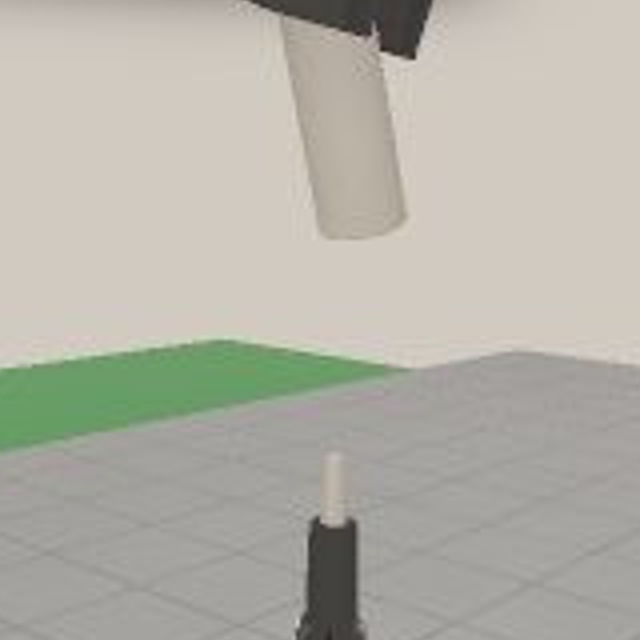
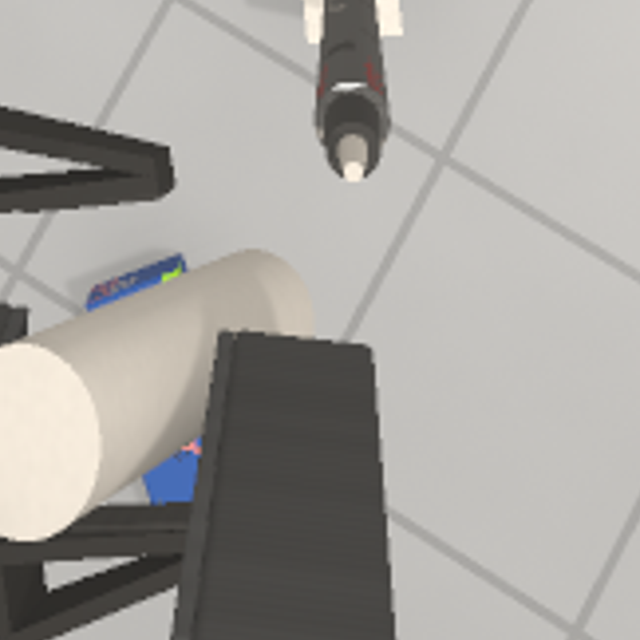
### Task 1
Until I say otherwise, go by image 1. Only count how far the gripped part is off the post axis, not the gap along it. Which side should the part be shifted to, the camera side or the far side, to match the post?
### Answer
The far side, 9 mm.
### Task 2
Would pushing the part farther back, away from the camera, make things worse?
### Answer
No
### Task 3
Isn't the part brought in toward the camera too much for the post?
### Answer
Yes
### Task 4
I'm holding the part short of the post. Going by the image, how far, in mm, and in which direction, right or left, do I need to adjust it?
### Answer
3 mm, left
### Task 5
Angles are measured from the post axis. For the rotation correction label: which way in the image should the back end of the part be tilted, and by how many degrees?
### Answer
Right, 11°
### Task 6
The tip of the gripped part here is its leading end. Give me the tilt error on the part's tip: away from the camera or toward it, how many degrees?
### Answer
Away from the camera, 15°
